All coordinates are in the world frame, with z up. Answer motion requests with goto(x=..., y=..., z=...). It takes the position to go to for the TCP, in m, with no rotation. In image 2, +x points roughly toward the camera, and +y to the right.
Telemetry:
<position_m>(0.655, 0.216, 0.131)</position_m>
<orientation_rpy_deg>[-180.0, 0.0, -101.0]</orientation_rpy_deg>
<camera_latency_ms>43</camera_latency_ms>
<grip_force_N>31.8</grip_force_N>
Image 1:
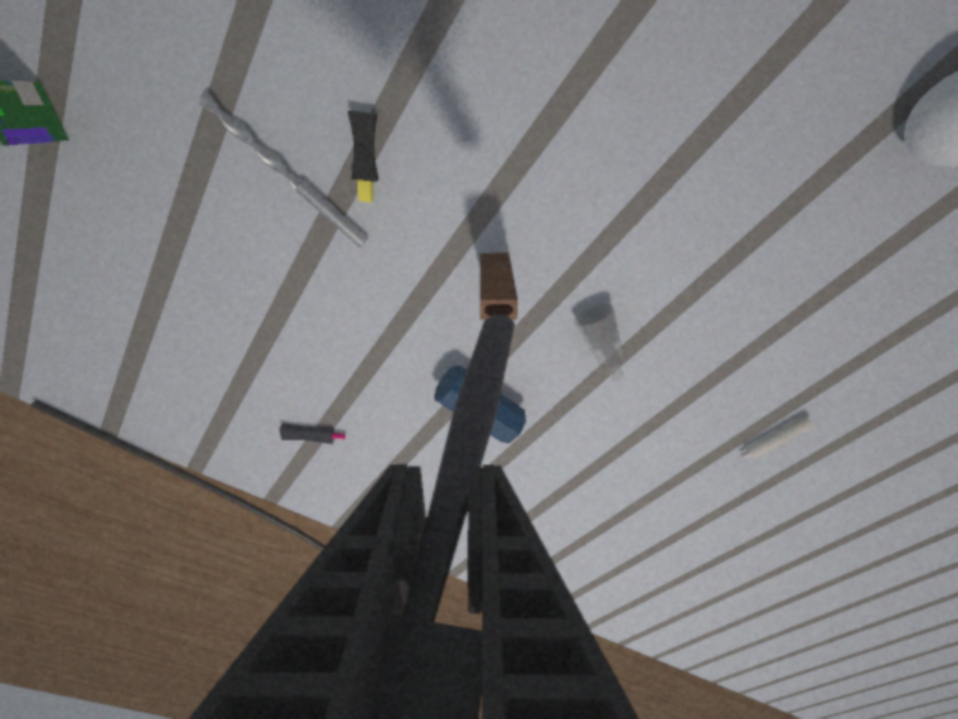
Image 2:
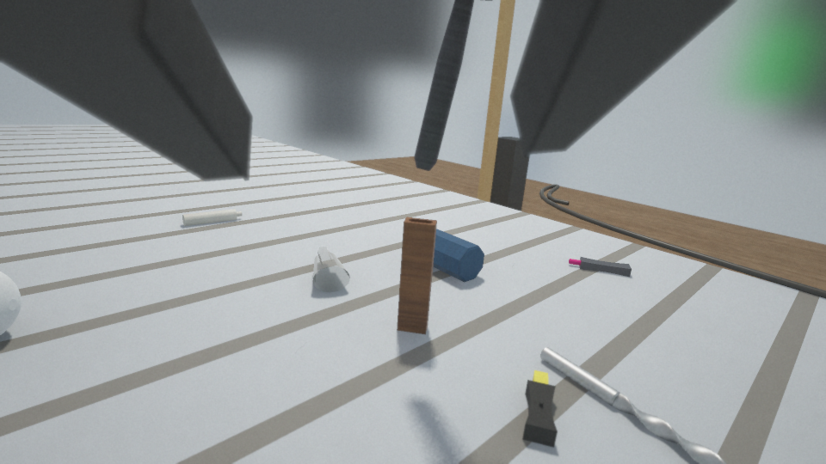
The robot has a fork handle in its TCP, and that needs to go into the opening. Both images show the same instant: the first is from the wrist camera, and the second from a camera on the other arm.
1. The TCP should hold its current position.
goto(x=0.655, y=0.216, z=0.131)
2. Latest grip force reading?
31.8 N
